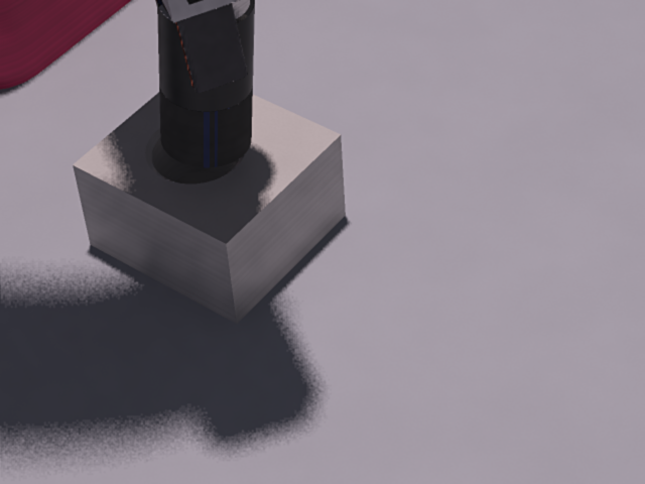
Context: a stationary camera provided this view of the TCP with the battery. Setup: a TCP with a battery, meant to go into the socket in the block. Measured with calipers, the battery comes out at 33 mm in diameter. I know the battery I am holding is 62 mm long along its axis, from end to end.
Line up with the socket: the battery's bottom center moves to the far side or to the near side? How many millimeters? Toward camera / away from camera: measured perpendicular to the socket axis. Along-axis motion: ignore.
far side, 9 mm

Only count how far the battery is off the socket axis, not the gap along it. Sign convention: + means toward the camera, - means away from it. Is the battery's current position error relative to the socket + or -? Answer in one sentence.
The error is +.

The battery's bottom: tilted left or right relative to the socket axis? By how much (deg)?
left, 6 degrees

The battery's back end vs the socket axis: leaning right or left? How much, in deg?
right, 6 degrees

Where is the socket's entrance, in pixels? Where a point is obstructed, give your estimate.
(195, 148)

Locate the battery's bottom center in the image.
(206, 138)

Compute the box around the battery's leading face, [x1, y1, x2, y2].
[160, 110, 251, 168]

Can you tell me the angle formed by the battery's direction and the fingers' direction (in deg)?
11 degrees

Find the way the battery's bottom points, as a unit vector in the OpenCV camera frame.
[-0.05, 0.73, 0.69]

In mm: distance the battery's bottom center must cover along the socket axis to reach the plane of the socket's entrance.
12 mm

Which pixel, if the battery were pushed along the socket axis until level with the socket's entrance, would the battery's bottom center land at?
(209, 163)

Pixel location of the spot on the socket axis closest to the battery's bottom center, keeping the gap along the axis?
(192, 124)
